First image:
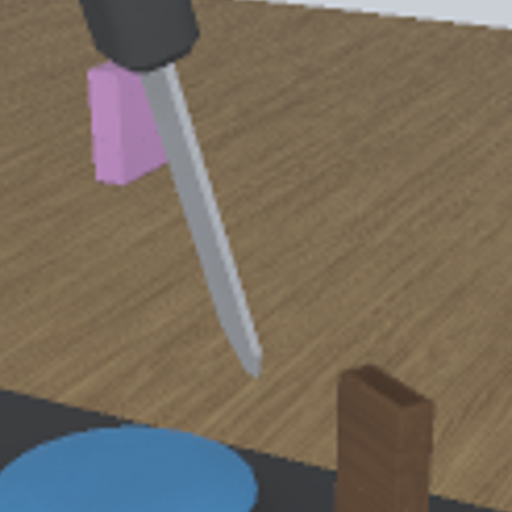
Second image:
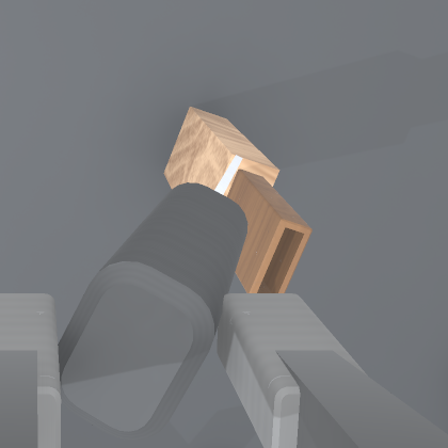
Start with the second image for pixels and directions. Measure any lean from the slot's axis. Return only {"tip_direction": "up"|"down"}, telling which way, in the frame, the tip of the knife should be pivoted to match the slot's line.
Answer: {"tip_direction": "up"}
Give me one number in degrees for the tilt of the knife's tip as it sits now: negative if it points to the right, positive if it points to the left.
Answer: -16°
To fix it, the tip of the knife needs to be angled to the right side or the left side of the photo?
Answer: It needs to be angled to the left side.
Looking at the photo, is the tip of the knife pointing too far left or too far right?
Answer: It's pointing too far right.
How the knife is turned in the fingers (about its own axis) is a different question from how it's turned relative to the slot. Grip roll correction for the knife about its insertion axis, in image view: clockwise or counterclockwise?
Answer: counterclockwise
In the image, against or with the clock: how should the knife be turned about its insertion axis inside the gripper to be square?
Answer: against the clock
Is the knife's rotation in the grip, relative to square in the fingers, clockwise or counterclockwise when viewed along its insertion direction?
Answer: Clockwise
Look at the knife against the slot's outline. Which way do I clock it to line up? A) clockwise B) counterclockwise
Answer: B
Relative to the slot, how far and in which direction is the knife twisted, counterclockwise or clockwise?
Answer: It's twisted 6° clockwise.
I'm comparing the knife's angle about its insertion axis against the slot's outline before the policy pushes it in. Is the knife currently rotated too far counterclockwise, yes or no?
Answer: No.
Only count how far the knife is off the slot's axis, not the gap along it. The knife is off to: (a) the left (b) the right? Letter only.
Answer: a
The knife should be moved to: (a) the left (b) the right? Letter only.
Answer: b
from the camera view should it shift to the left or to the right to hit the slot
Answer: to the right
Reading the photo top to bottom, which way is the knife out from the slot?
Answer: Toward the top
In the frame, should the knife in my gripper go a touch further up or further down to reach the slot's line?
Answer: down
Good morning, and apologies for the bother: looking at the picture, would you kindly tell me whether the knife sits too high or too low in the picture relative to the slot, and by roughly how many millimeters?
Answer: Too high, by 22.1 mm
